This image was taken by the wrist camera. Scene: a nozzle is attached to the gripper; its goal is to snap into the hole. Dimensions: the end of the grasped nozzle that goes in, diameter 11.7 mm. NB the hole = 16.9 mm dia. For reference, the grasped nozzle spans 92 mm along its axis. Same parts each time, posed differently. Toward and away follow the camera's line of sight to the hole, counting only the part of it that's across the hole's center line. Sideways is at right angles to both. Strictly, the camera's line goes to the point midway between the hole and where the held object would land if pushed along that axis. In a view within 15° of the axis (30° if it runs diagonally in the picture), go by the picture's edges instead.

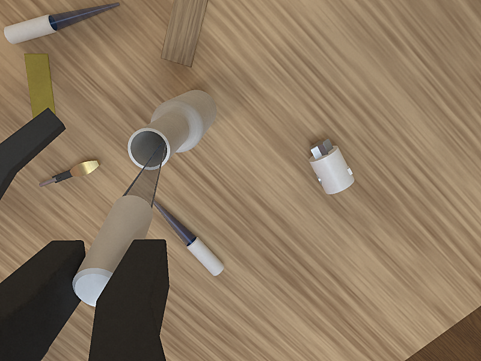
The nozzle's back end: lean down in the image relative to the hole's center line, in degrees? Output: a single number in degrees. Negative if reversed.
13

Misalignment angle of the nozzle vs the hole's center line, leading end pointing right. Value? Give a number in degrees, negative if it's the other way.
-1

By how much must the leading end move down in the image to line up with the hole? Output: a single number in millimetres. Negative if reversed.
3

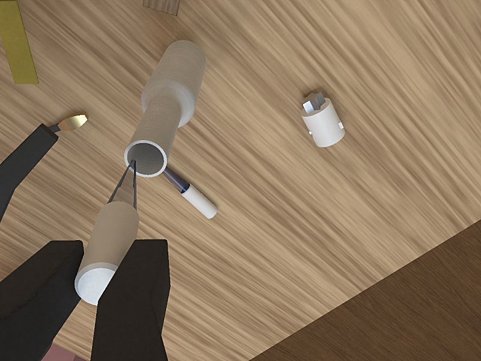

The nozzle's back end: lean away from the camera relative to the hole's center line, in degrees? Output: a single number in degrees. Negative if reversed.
-12

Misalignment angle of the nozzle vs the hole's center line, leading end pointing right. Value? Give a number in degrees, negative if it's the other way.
-4

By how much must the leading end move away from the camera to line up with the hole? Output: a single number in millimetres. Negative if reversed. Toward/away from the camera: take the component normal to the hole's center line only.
-2

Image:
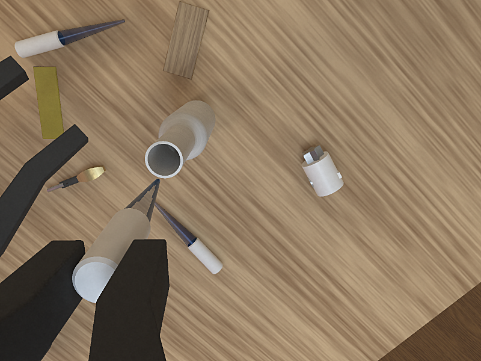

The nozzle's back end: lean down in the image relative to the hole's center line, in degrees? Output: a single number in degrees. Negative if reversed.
0

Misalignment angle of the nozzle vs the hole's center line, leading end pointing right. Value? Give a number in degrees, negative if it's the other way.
-2

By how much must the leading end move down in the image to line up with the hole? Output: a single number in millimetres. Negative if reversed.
-5

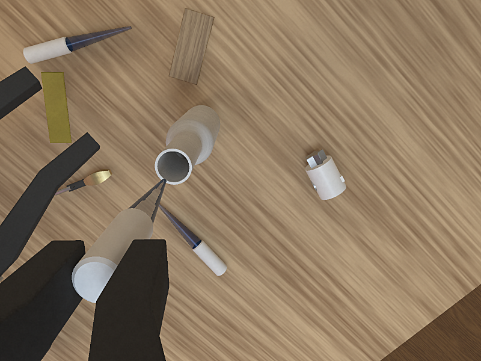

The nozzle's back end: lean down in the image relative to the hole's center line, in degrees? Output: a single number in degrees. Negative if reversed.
0

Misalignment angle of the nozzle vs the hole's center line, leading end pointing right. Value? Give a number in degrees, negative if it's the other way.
0

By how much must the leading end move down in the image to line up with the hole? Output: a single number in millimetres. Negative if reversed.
0

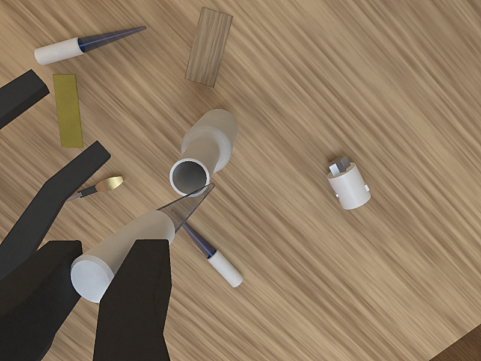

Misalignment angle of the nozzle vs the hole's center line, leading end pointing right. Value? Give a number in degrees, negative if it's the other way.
13
